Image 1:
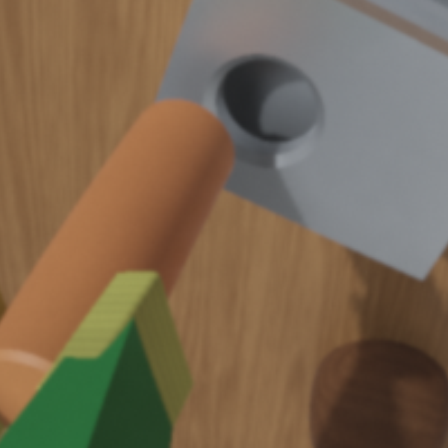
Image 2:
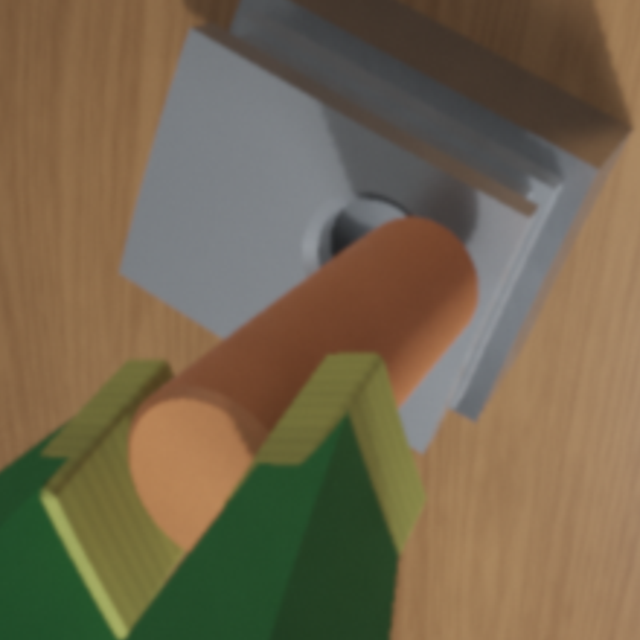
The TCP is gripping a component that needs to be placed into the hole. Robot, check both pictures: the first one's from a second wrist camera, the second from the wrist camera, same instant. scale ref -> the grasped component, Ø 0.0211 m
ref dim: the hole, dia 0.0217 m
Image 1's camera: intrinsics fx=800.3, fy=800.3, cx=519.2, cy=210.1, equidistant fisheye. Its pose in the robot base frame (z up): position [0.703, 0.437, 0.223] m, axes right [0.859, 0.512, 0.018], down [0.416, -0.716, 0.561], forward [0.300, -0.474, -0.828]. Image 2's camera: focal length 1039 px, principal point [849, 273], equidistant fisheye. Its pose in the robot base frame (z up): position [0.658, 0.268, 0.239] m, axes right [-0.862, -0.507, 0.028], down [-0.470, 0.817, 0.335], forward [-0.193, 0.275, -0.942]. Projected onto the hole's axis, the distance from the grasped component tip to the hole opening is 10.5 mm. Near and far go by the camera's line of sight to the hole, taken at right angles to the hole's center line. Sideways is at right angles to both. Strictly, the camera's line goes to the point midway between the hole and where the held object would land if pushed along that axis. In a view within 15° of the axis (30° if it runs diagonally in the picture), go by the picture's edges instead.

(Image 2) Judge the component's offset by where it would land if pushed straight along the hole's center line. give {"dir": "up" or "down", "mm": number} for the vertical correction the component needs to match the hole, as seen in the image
{"dir": "down", "mm": 0.9}

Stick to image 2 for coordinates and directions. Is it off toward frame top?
Yes

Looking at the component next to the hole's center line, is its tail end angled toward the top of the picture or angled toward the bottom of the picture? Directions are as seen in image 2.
up

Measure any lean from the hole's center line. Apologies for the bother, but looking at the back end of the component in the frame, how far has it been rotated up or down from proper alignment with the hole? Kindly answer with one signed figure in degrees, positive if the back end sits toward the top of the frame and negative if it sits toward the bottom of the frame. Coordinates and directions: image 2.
+2°
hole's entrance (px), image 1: [263, 113]
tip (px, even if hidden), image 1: [185, 144]
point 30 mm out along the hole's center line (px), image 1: [219, 194]
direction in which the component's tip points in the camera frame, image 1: [0.00, -0.59, 0.81]
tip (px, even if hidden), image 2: [417, 281]
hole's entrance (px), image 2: [368, 265]
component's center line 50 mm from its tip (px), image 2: [274, 417]
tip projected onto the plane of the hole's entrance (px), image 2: [440, 259]
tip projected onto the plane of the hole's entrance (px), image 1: [202, 119]
